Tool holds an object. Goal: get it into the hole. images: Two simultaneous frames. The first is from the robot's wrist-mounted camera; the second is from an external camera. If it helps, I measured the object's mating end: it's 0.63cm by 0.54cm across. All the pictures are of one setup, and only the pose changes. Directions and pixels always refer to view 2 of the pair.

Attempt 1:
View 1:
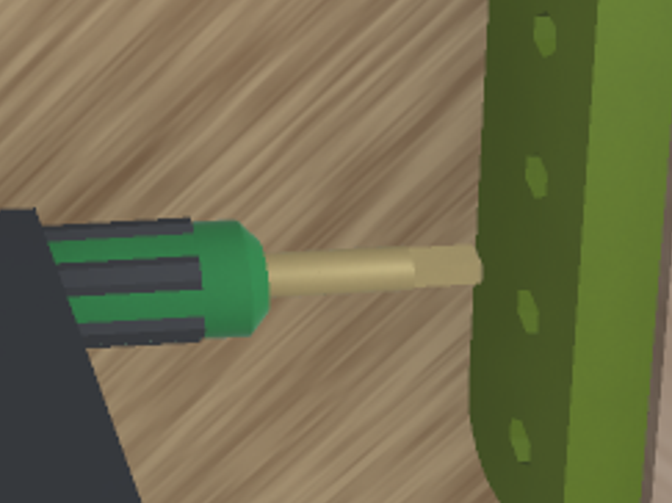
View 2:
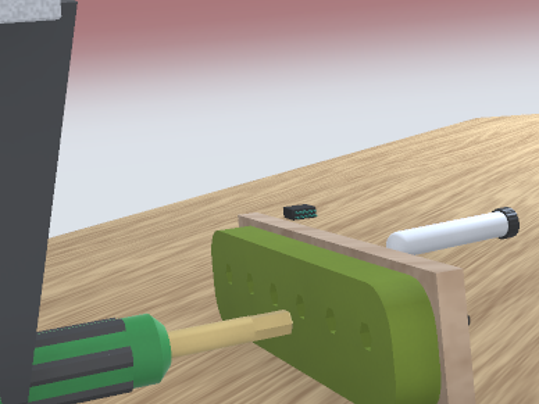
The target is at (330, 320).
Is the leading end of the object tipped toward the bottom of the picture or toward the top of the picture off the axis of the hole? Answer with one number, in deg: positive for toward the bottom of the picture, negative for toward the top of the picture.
-1

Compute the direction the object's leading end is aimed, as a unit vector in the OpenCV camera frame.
[0.91, -0.11, 0.39]

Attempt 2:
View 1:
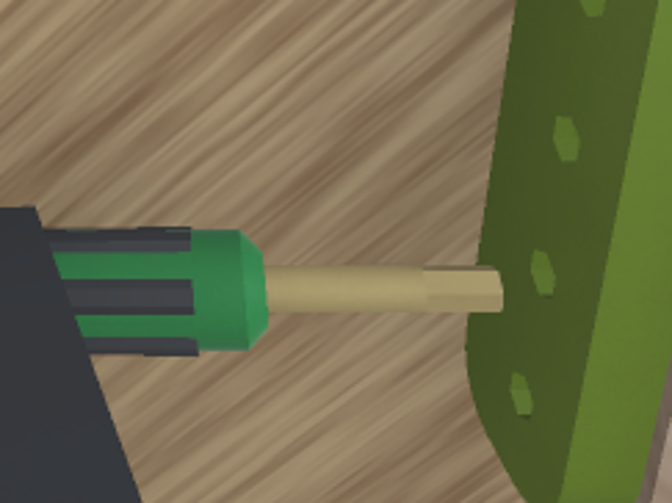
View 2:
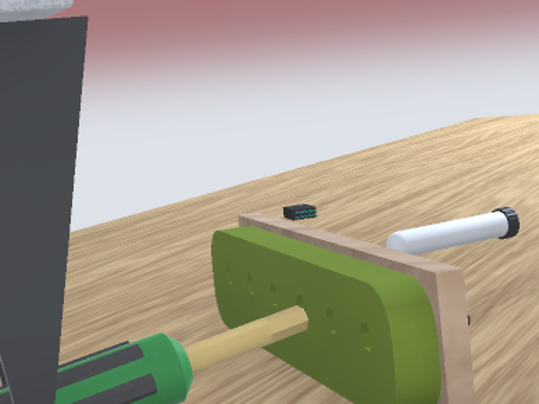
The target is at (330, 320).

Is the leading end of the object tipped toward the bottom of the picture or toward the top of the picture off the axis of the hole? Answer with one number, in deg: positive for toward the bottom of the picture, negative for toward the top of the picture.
-10

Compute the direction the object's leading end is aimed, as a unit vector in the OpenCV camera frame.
[0.86, -0.24, 0.44]

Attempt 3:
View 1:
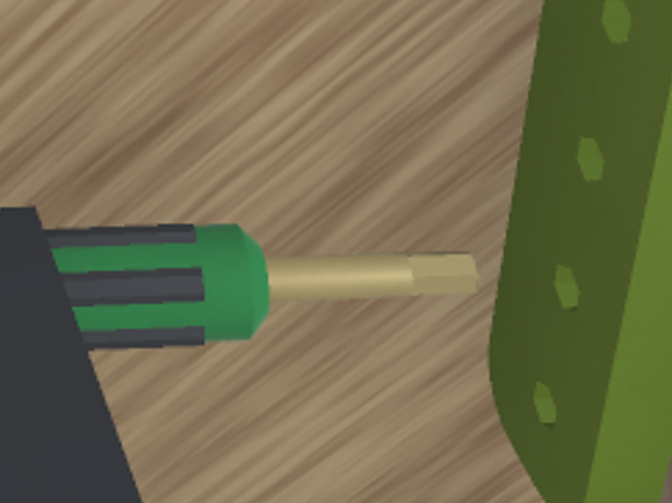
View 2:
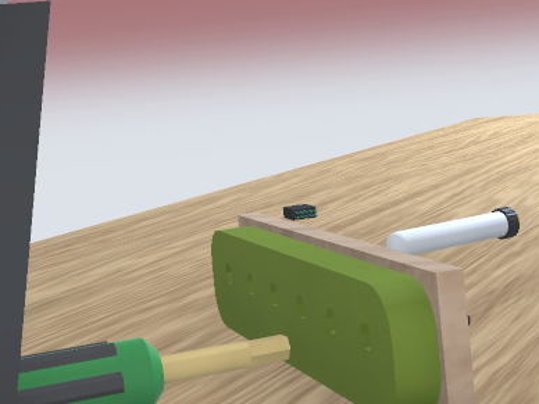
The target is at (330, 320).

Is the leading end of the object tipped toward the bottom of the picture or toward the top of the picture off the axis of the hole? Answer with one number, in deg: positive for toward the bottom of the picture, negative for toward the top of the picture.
-1

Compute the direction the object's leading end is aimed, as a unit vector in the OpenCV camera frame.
[0.92, -0.10, 0.38]

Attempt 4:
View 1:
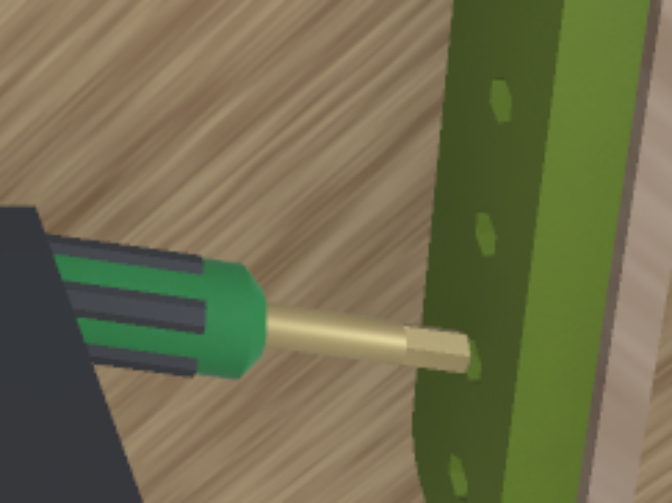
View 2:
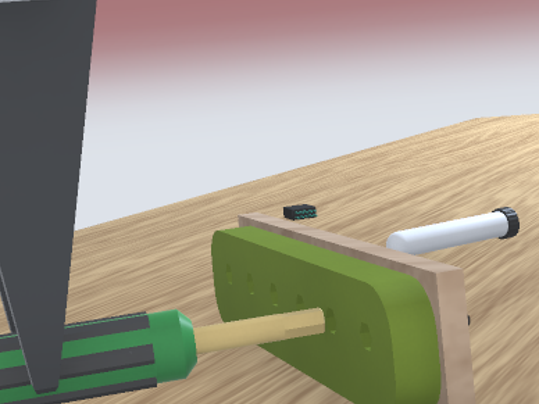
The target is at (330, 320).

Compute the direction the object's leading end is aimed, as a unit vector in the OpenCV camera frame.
[0.97, -0.12, 0.20]

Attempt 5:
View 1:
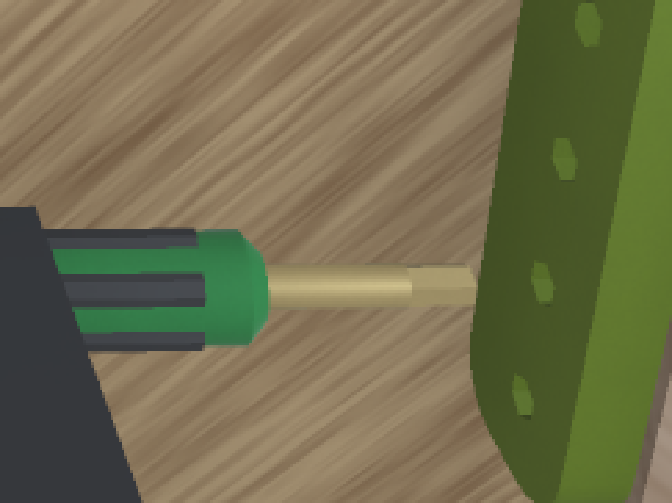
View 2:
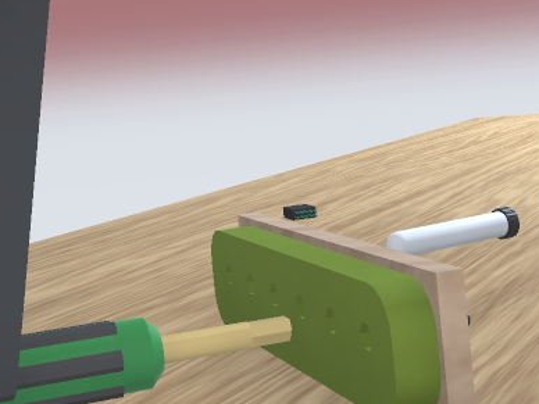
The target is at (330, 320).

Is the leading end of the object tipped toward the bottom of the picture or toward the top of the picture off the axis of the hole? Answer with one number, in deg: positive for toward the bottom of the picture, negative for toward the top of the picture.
0

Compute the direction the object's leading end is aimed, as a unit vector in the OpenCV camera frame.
[0.93, -0.10, 0.34]
